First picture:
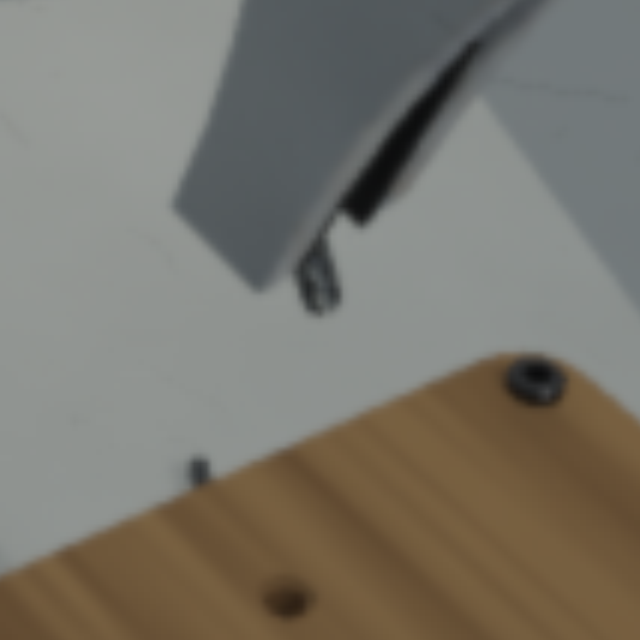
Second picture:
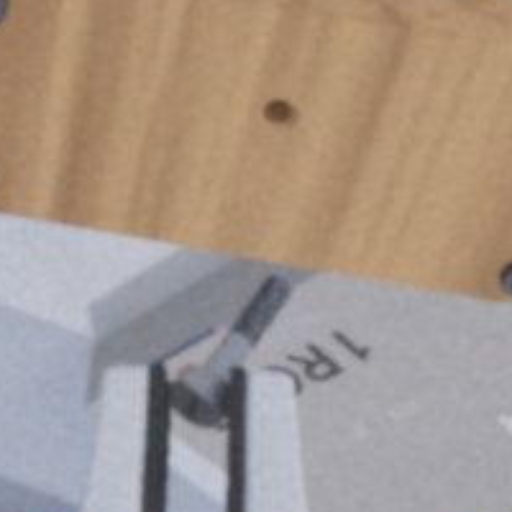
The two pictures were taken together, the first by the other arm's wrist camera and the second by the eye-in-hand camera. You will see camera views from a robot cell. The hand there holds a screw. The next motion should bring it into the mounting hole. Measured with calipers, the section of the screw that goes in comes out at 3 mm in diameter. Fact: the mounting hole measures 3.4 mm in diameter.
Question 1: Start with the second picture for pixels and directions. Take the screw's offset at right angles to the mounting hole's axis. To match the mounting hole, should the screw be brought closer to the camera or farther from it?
Farther
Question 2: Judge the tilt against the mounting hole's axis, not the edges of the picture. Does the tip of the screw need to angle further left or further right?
Further left
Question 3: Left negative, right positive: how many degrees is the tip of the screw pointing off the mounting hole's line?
27°
